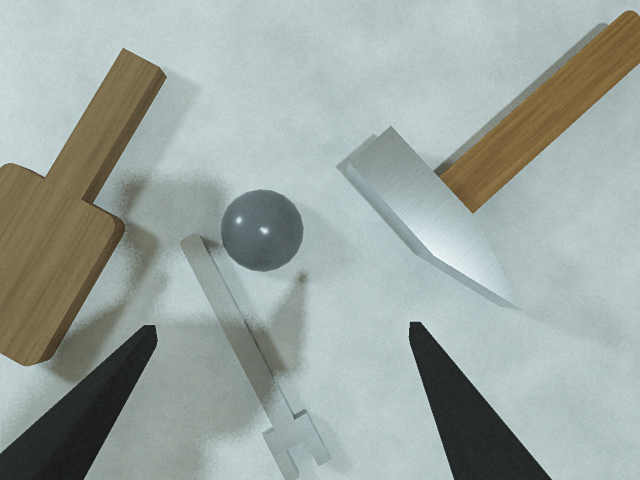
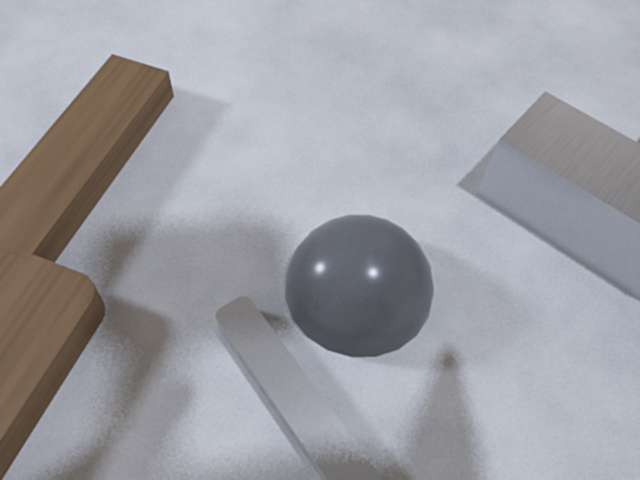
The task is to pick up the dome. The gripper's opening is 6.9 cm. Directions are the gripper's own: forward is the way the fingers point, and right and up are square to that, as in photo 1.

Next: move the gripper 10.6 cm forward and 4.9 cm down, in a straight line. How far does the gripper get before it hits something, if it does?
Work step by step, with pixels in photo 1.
Path of the gripper's tip: (283, 331) to (300, 305)
Height above the table: 15.5 cm to 3.8 cm
Nothing is in the way.
Answer: All the way
